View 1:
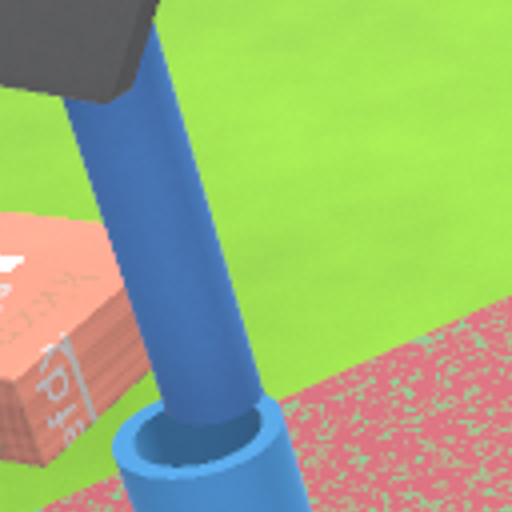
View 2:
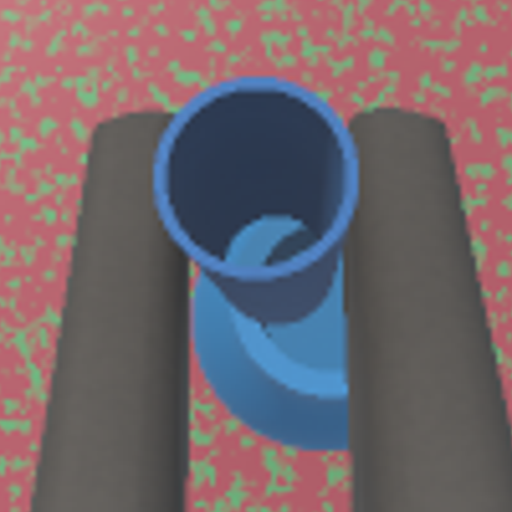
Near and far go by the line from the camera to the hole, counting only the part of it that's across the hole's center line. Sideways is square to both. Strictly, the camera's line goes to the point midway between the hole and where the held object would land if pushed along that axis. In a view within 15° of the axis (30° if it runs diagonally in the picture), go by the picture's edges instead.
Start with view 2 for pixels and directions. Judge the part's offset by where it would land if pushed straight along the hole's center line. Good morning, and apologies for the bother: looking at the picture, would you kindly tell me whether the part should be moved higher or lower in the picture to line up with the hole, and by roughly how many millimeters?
Lower, by 2 mm

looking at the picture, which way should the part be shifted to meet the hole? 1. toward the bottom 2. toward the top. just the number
1

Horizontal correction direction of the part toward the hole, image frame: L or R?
R

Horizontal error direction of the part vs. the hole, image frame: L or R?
L
